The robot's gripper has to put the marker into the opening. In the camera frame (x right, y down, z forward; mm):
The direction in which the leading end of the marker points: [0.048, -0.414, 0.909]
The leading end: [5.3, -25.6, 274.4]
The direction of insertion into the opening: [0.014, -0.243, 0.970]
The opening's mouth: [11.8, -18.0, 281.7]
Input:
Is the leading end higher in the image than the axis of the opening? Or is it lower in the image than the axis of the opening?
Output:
Higher

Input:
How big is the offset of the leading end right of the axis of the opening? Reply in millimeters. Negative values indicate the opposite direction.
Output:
-6.4

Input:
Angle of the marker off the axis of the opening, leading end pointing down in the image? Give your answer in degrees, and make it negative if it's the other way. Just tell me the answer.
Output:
-10

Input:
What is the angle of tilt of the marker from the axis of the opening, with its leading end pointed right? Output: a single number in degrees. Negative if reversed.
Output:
2
